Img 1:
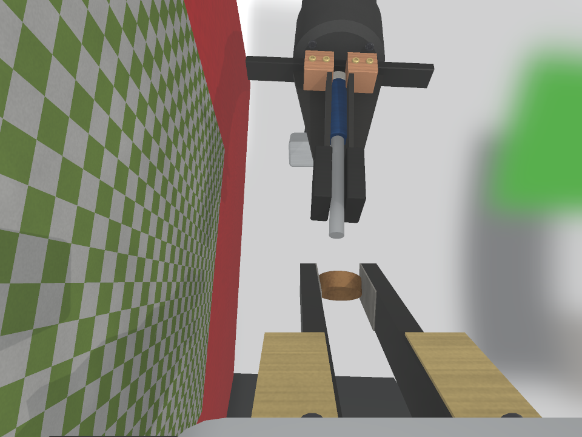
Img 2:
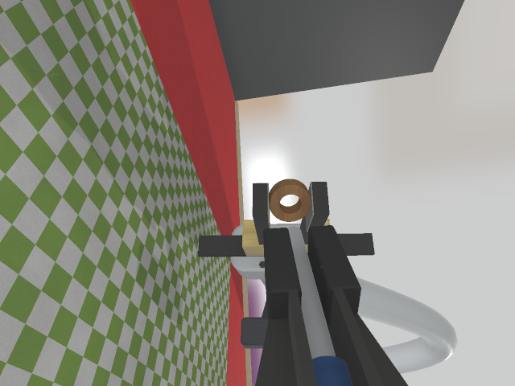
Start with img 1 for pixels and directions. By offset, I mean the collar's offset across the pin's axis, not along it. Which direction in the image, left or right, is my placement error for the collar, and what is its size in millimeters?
Right, 1.3 mm

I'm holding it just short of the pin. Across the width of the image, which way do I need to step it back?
To the left.

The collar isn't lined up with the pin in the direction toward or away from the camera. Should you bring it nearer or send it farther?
Nearer
